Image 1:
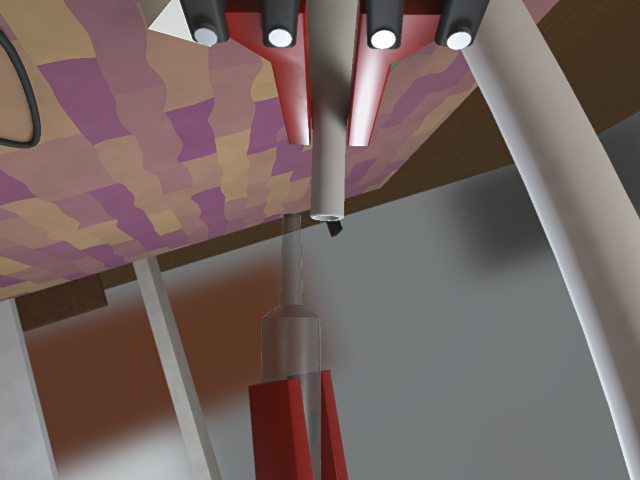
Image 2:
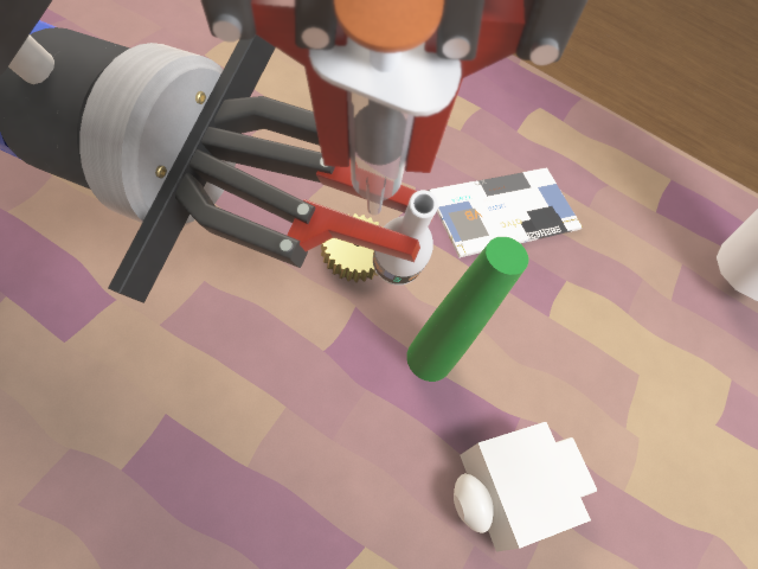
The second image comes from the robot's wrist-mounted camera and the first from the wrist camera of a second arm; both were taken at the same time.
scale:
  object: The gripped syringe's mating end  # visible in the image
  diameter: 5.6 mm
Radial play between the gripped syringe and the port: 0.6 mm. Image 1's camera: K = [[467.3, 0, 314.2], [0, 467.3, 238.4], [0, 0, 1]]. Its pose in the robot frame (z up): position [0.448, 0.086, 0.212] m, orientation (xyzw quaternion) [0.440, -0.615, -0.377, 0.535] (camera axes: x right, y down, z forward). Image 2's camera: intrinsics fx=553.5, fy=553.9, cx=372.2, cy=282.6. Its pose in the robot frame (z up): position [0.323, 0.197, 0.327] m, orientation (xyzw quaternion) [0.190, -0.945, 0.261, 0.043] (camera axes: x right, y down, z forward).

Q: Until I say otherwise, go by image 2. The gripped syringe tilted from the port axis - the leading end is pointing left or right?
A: Right

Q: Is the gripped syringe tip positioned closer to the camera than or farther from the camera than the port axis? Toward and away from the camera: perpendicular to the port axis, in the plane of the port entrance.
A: Closer

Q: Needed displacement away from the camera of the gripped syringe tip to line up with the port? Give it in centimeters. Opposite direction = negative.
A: 0.7

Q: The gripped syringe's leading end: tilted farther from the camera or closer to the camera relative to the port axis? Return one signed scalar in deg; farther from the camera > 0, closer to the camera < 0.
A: -2

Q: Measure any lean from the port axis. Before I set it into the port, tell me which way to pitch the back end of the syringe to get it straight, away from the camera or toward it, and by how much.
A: Toward the camera by 2°

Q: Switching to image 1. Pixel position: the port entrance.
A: [327, 218]

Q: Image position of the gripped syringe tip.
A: [291, 215]

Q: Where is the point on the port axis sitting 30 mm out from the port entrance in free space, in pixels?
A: [324, 328]

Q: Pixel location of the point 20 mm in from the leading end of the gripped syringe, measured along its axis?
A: [291, 296]

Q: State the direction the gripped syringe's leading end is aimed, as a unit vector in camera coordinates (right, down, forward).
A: [0.00, -0.98, 0.18]

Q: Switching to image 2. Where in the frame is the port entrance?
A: [423, 203]

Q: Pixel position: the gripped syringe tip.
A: [374, 208]

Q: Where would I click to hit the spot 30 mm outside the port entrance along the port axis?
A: [439, 169]

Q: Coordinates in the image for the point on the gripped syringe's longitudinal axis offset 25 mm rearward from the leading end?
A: [376, 176]

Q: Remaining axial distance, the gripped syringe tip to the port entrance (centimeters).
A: 0.2 cm

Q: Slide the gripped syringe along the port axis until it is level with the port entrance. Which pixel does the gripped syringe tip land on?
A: [373, 210]

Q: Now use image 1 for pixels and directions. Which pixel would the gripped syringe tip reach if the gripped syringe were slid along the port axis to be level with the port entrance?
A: [292, 207]
